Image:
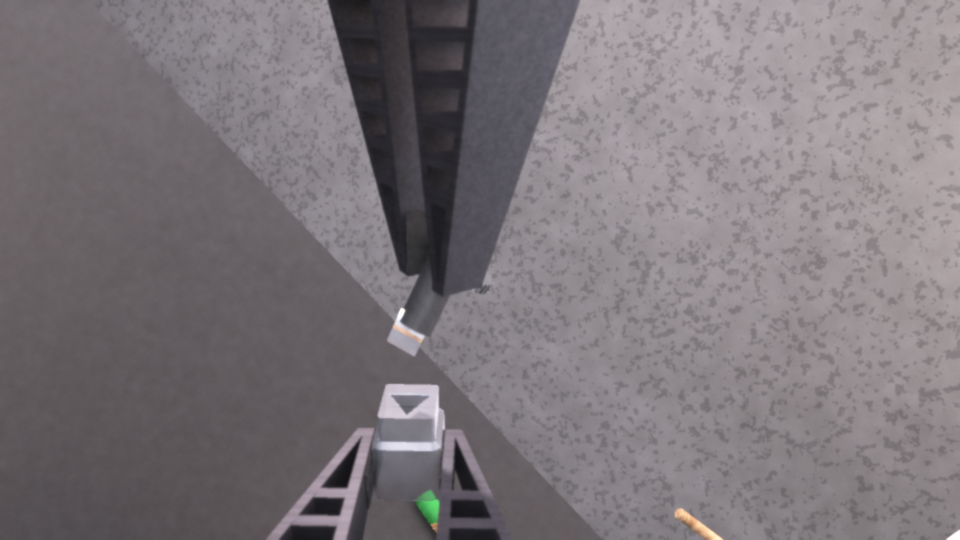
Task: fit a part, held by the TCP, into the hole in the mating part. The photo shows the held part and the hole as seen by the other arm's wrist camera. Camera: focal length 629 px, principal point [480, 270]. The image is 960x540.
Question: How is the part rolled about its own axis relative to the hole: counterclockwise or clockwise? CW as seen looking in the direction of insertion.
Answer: counterclockwise

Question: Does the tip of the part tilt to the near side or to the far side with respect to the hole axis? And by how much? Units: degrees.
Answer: near side, 15 degrees

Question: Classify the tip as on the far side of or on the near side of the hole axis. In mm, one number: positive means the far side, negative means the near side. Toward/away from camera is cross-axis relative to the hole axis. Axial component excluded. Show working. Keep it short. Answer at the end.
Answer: Tip at [404, 348], hole at [409, 400]
Gap along the axis ≈ 13.9 mm
Pushed straight in, it lands at [405, 398]
Its miss has a component of 2.4 px to the far side
Scale that way ≈ 2.19 px/mm
Offset = 2.4 / 2.19 = 1.1 mm
Answer: 1.1
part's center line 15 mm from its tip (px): [431, 292]
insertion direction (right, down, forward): [-0.02, 0.94, 0.35]
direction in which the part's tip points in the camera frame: [-0.43, 0.90, 0.04]
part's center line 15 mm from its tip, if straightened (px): [403, 291]
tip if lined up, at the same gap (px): [408, 350]
